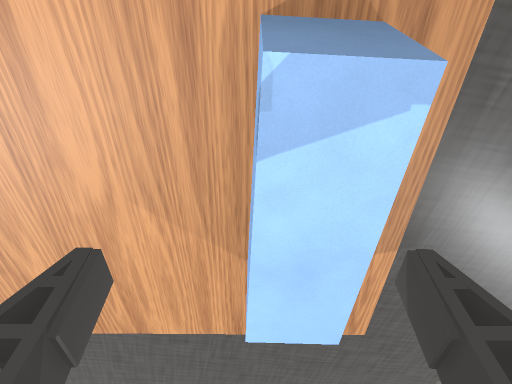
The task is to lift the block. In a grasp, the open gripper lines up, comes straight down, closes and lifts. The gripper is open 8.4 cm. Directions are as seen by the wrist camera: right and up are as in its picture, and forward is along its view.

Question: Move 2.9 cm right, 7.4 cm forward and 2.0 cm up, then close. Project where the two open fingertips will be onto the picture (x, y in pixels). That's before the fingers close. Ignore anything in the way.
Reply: [230, 194] and [394, 195]

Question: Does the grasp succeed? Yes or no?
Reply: Yes
